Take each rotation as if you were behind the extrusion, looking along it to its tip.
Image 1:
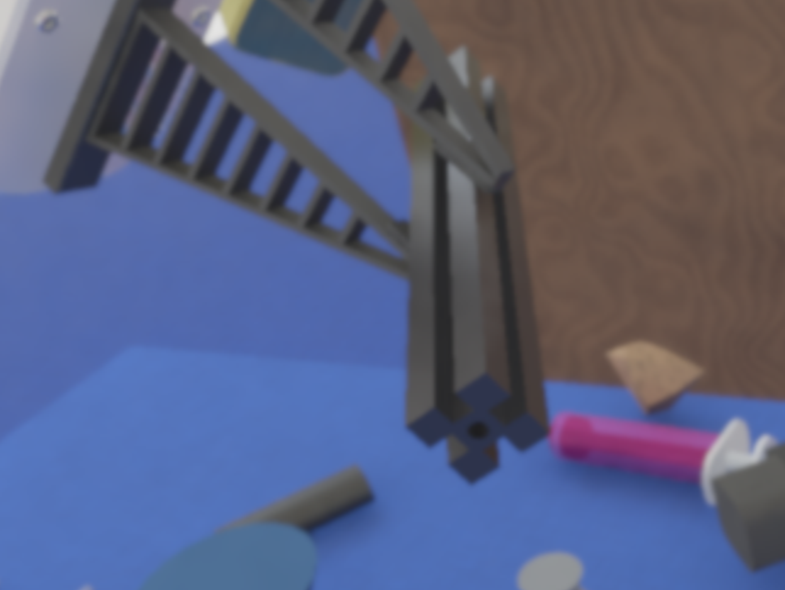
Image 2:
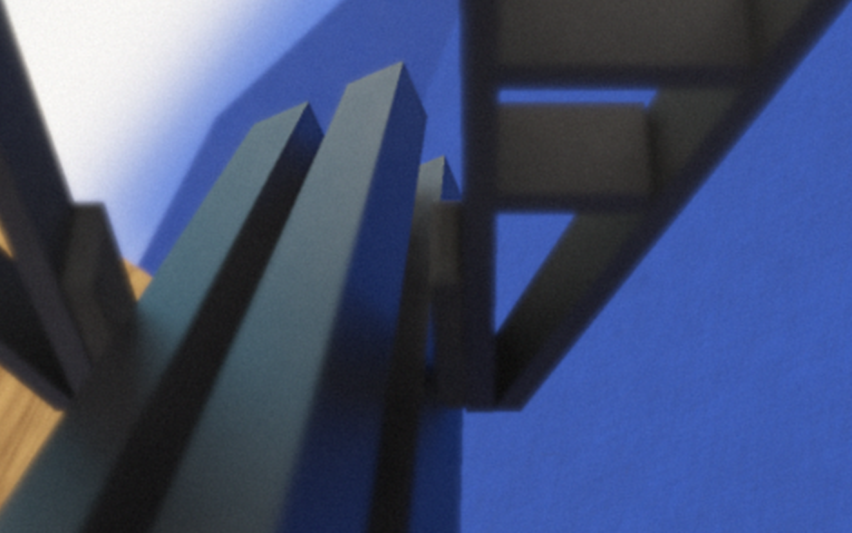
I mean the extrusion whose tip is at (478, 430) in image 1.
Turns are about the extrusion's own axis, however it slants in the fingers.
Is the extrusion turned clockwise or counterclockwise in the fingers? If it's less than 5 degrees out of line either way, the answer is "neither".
counterclockwise
